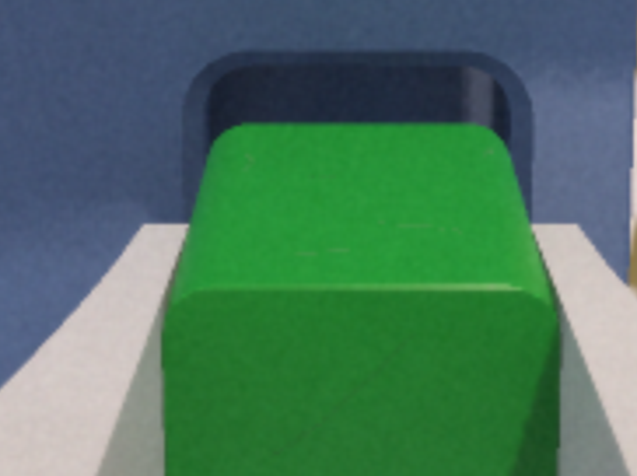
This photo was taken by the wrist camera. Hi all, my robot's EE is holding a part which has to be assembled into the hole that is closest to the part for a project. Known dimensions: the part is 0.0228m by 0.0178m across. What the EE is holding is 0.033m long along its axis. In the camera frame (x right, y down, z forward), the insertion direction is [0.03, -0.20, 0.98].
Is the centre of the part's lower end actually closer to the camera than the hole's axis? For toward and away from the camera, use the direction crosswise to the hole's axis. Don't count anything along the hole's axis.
no

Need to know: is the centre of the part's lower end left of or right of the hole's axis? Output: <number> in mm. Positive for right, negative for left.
0

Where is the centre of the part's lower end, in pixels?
(358, 236)

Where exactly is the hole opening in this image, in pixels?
(356, 189)

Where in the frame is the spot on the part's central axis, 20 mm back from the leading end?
(360, 343)

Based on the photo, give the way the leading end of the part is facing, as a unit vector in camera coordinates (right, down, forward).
[0.03, -0.20, 0.98]

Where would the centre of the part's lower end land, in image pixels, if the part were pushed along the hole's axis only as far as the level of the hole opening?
(358, 205)
